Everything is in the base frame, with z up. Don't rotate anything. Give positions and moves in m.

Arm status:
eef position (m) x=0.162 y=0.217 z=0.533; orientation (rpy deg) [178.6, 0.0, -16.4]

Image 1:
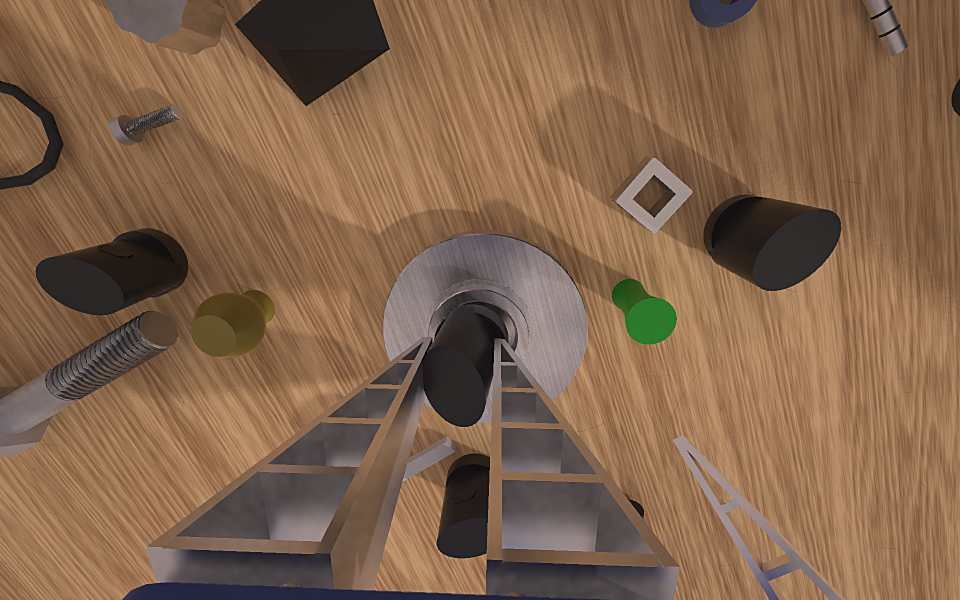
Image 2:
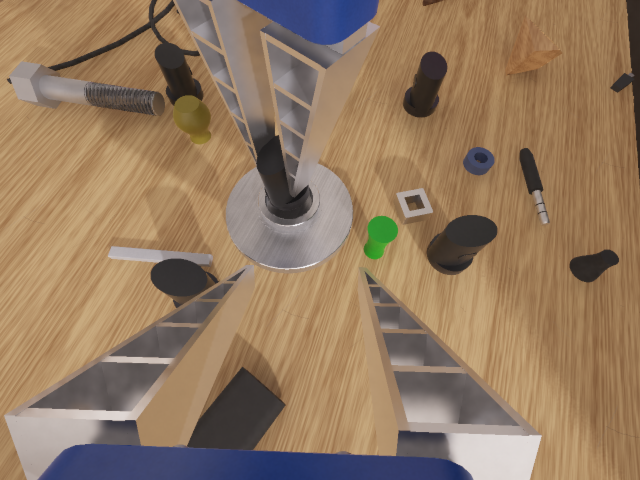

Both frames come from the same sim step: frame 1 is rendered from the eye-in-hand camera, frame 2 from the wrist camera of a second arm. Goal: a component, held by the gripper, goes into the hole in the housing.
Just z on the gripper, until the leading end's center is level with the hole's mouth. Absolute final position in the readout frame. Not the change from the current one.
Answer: x=0.162 y=0.217 z=0.530
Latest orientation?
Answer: [178.6, 0.0, -16.4]
